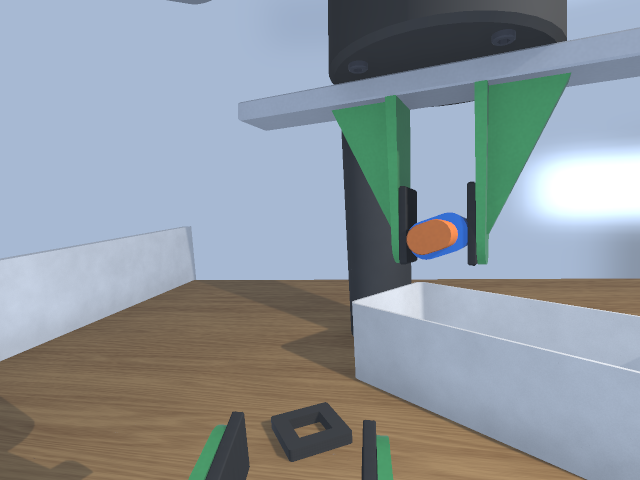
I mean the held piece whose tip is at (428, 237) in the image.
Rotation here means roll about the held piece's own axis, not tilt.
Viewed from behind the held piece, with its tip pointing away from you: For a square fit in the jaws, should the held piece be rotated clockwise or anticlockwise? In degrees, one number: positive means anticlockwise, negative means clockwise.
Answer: 18
